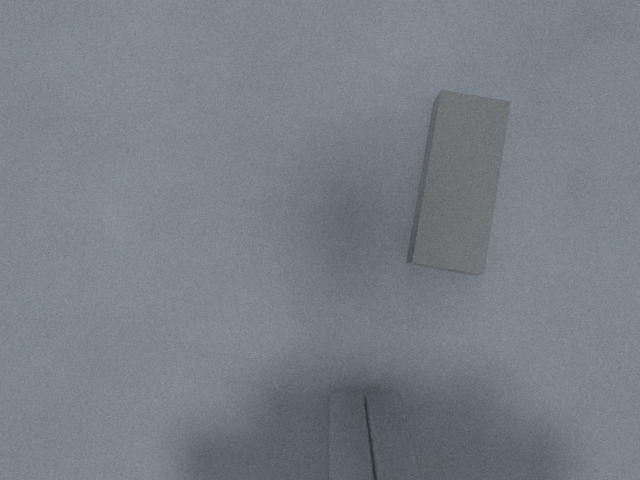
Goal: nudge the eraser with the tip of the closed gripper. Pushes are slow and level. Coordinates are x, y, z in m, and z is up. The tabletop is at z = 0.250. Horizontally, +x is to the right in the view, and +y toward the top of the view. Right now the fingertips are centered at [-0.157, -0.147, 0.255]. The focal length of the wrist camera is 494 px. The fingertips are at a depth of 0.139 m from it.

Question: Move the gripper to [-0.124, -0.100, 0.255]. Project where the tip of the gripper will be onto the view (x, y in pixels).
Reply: [477, 241]

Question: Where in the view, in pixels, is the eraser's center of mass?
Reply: [457, 184]

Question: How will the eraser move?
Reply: It slides, and turns counterclockwise by about 15° (seen from above).

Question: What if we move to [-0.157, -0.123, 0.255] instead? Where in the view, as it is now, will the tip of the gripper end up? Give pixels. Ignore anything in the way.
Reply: [363, 321]

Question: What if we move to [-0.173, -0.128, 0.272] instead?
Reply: [305, 350]
